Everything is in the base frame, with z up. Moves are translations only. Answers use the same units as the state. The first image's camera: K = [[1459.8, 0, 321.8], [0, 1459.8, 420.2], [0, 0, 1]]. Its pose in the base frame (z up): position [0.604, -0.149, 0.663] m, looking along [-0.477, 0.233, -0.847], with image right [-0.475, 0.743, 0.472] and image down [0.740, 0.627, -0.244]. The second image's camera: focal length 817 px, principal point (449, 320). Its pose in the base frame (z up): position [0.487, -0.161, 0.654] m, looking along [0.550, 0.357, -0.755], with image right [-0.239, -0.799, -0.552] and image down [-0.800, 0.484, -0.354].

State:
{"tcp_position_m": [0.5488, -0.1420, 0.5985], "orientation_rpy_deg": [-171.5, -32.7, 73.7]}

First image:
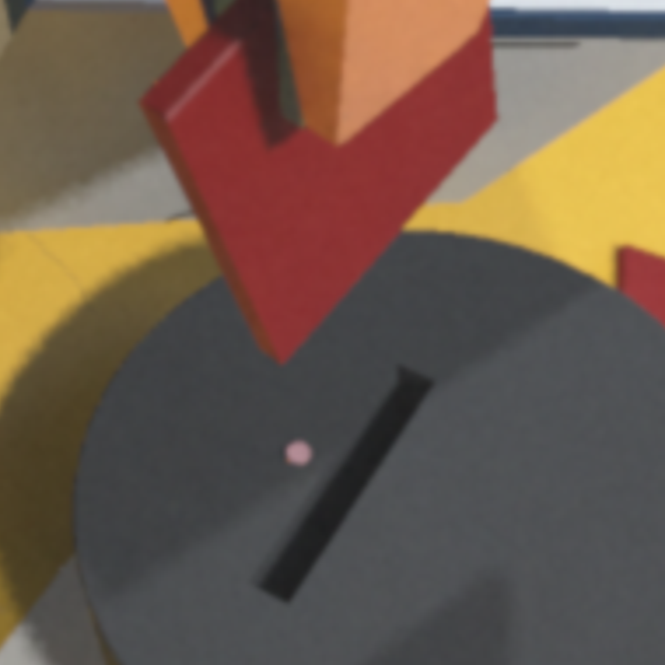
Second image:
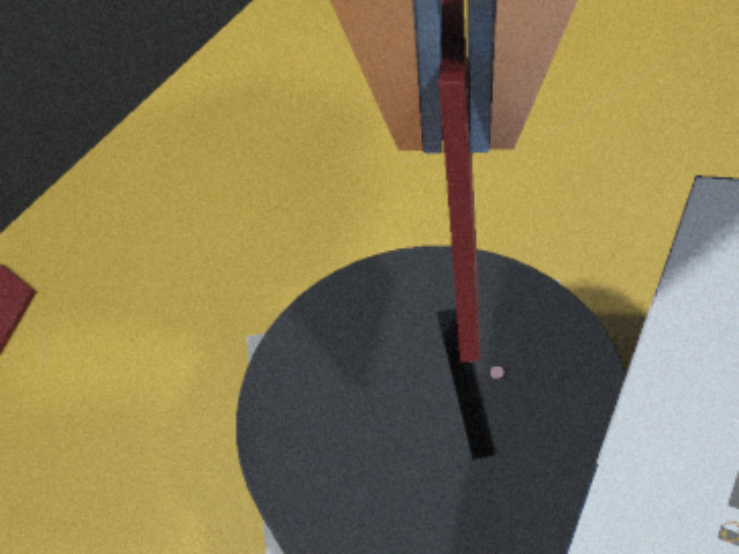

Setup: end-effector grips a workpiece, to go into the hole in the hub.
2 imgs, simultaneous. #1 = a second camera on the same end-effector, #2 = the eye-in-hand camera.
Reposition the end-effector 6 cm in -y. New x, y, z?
[0.5488, -0.2020, 0.5985]
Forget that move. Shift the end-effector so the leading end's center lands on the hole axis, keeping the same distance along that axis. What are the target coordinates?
[0.5525, -0.1426, 0.5982]
